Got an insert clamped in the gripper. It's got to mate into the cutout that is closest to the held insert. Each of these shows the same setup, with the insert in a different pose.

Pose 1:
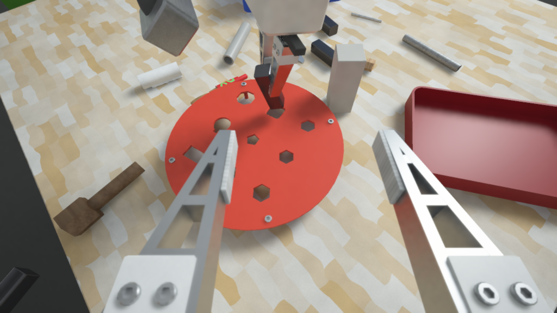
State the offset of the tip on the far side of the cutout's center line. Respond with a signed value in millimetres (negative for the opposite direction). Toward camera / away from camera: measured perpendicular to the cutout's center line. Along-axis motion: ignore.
-1.7
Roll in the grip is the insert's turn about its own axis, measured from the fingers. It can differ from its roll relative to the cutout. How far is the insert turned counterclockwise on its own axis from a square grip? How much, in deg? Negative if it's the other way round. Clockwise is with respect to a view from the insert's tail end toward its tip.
-26
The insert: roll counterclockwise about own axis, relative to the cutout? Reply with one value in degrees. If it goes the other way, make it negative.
+26
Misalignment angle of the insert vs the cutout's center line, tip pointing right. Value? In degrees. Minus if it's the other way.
+14
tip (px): [277, 103]

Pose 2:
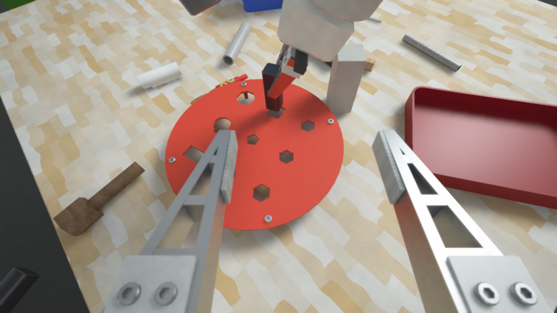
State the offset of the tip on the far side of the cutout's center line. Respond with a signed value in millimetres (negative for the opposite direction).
+0.3
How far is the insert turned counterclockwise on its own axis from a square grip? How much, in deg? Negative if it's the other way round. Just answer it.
-16
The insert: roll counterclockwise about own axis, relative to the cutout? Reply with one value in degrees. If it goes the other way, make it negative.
+9
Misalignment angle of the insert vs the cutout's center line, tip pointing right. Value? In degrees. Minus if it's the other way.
0
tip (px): [274, 105]

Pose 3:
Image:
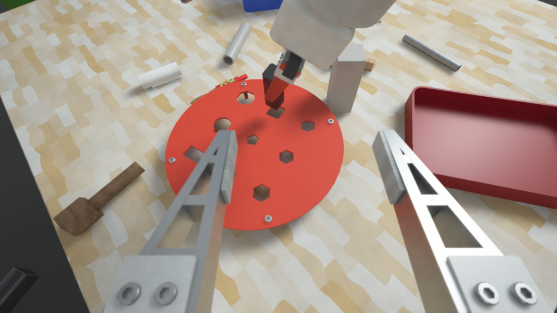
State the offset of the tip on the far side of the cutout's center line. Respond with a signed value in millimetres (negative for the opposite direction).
-4.0
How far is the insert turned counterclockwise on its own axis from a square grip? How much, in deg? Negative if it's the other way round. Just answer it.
-16
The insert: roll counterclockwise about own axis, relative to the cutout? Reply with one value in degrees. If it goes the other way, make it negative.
-2
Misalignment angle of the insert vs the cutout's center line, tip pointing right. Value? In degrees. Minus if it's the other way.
-1
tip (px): [274, 102]

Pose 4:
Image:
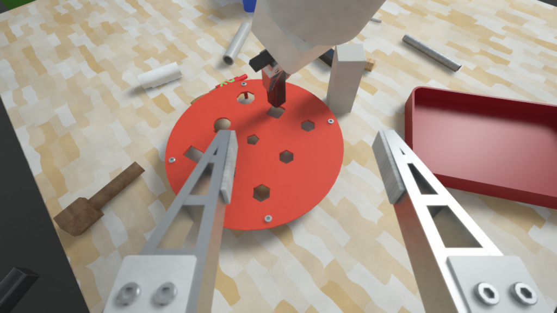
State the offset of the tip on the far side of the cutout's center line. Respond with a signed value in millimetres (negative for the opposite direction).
+3.8
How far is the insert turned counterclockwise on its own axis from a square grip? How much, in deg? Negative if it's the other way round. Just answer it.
0
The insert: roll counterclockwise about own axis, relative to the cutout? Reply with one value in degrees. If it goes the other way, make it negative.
-15
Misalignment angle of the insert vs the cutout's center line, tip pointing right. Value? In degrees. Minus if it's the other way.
0
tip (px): [276, 101]

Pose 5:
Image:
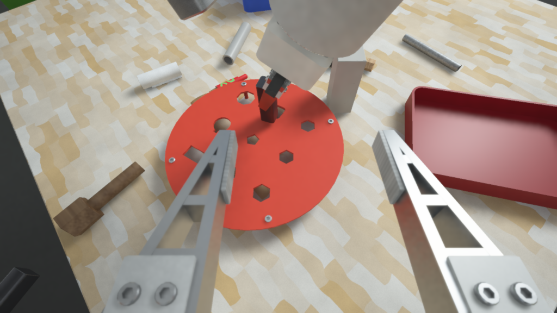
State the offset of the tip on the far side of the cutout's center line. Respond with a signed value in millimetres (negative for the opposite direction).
-11.1
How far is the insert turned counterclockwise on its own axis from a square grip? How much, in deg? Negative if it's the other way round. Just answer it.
+4
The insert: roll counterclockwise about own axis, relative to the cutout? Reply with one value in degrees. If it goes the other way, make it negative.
+12
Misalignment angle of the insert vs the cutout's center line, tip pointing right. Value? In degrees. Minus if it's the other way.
0
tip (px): [269, 116]

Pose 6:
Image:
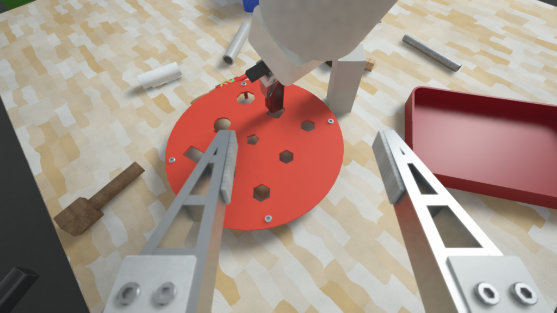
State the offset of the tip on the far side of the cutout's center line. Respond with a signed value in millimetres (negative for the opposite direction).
-1.4
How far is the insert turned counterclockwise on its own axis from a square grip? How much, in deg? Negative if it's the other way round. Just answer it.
-8
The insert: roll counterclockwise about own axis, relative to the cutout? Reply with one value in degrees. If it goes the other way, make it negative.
-25
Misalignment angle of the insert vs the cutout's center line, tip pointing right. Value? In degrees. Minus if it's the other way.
-4
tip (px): [274, 106]
